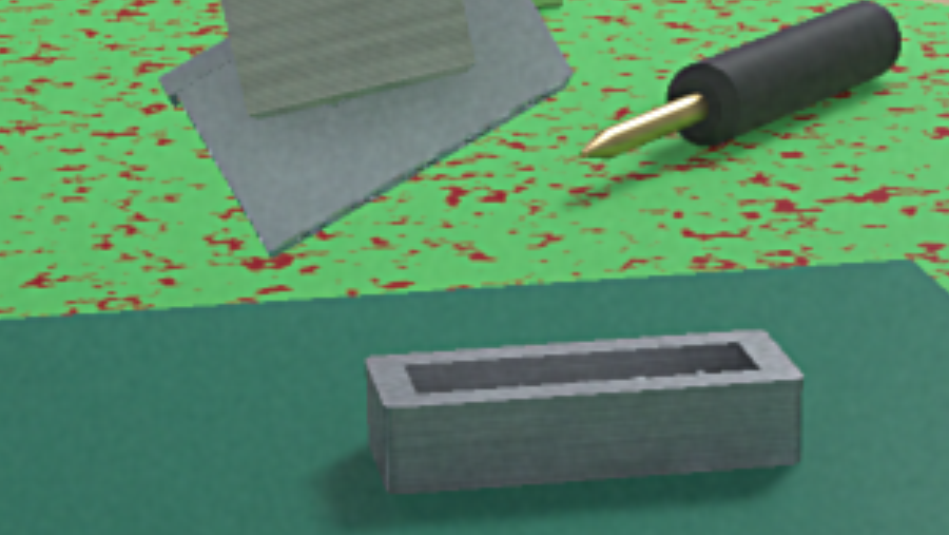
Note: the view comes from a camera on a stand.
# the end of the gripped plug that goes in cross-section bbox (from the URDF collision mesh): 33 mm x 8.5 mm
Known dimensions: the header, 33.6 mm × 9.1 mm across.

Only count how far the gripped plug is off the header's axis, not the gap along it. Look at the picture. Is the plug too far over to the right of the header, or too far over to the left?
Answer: left
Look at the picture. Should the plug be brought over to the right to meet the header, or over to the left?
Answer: right
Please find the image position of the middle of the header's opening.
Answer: (581, 367)
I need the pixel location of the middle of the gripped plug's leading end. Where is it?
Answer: (421, 169)
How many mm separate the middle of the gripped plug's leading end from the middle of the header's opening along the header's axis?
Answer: 20.2 mm
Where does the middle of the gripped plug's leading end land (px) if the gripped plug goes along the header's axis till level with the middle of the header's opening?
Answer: (426, 371)
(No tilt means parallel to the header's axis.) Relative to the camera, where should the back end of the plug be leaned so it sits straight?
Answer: Toward the camera
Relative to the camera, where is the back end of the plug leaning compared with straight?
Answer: Away from the camera
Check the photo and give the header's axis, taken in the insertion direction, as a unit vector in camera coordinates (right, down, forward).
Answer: [0.02, 0.93, 0.35]
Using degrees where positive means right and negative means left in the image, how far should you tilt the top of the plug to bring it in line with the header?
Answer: 29°
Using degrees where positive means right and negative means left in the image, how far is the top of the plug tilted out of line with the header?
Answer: -29°
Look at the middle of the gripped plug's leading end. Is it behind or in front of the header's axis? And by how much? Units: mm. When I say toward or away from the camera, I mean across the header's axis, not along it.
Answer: 0.5 mm in front
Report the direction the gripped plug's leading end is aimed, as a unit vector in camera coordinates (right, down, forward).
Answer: [0.50, 0.86, 0.03]
